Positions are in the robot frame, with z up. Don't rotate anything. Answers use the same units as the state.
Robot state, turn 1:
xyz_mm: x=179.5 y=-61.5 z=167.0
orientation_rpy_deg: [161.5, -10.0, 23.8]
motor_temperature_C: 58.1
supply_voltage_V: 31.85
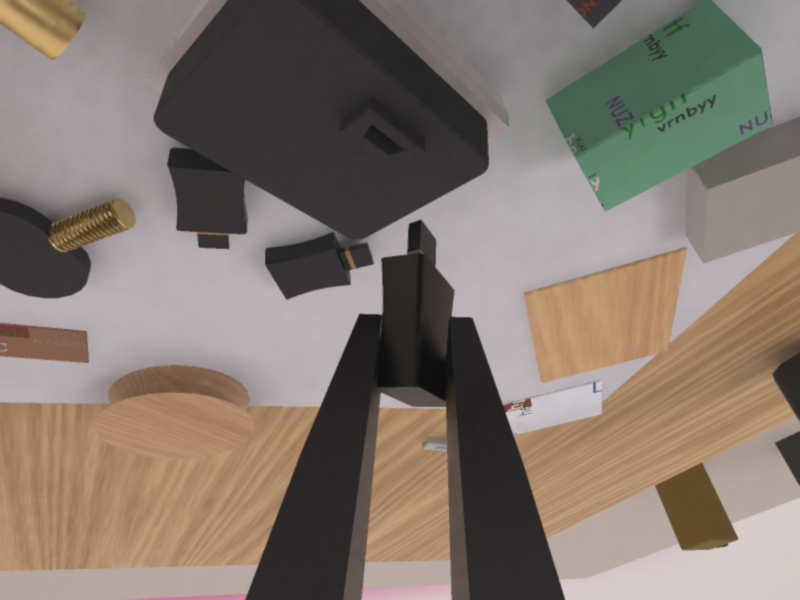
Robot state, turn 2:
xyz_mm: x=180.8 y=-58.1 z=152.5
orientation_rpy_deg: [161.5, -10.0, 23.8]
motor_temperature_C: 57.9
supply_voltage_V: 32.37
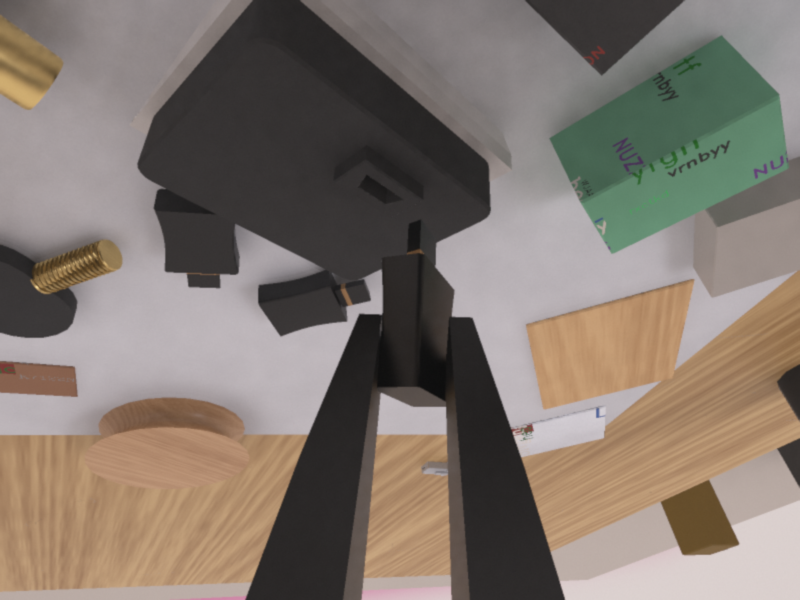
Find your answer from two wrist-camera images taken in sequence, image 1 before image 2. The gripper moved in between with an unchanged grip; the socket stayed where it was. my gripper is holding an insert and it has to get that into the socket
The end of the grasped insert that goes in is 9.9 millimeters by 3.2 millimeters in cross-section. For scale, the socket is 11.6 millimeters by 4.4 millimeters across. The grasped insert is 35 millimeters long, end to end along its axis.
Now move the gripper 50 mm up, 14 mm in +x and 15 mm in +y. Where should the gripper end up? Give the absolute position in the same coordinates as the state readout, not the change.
x=194.8 y=-43.1 z=202.5
